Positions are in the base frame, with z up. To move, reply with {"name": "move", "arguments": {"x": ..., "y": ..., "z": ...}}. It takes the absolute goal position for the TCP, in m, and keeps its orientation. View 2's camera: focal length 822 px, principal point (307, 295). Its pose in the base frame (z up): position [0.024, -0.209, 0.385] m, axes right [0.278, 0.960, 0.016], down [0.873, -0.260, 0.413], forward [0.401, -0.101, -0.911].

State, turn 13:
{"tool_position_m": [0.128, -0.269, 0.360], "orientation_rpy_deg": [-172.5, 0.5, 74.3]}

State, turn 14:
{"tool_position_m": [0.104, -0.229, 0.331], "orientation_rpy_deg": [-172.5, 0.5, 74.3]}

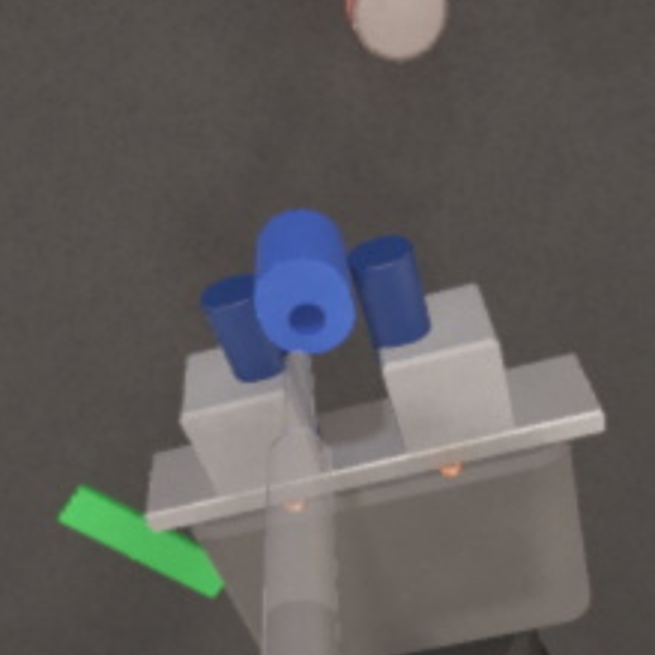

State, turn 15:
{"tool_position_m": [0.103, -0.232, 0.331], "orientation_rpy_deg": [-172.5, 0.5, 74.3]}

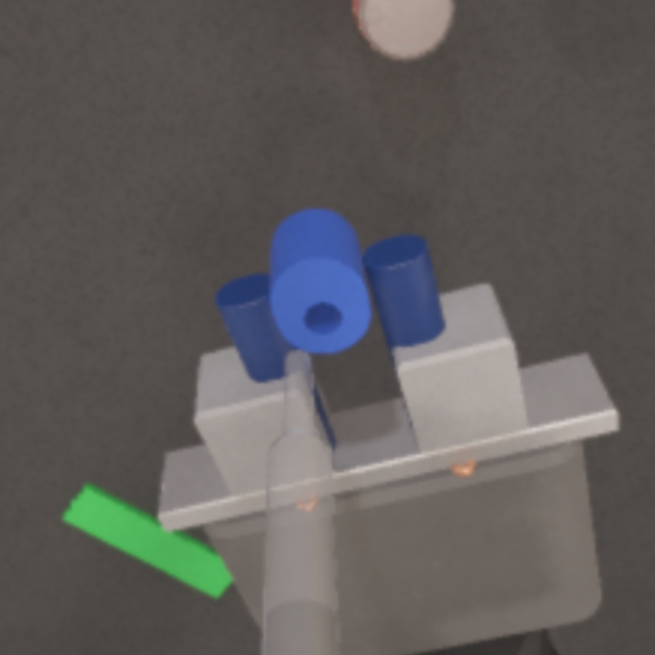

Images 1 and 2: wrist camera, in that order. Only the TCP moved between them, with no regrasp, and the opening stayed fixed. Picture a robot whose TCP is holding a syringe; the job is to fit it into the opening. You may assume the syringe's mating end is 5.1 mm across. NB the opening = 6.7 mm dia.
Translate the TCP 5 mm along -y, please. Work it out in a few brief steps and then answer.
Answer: Now at [0.103, -0.232, 0.331]
Move by [0.000, -0.005, 0.000]
x: 0.103 + 0.000 = 0.103
y: -0.232 - 0.005 = -0.237
z: 0.331 + 0.000 = 0.331
Answer: {"name": "move", "arguments": {"x": 0.103, "y": -0.237, "z": 0.331}}
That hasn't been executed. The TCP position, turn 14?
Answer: [0.104, -0.229, 0.331]
